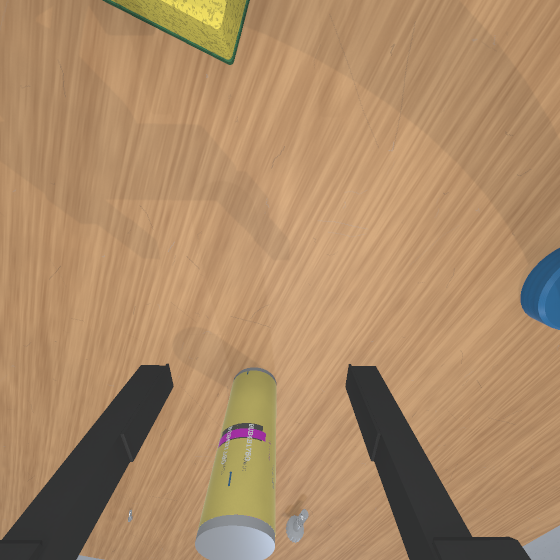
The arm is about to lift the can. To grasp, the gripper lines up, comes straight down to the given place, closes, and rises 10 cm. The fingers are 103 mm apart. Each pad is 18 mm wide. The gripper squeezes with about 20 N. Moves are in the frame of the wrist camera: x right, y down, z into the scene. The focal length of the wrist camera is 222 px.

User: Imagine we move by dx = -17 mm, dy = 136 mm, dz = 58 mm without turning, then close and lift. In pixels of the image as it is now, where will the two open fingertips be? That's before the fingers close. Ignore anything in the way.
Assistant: [184, 506] and [306, 505]

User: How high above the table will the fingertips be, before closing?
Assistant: 101 mm

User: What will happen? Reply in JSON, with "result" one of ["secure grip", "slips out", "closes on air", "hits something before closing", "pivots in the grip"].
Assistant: {"result": "slips out"}

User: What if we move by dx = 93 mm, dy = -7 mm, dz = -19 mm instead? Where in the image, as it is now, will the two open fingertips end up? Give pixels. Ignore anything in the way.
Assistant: [338, 376] and [541, 377]

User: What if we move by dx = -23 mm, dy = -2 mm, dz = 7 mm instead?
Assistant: [139, 366] and [305, 367]

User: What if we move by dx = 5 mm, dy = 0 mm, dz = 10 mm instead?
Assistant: [187, 368] and [350, 368]

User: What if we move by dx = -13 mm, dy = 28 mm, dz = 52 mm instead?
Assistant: [186, 382] and [311, 382]
